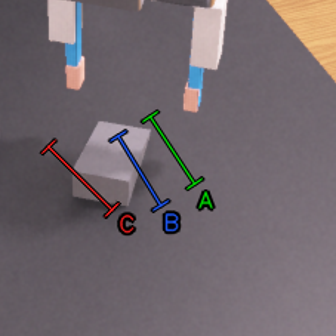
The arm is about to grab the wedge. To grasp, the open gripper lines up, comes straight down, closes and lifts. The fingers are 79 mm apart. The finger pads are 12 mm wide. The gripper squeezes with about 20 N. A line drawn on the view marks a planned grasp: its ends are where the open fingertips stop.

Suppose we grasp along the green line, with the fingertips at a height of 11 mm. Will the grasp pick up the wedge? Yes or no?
No
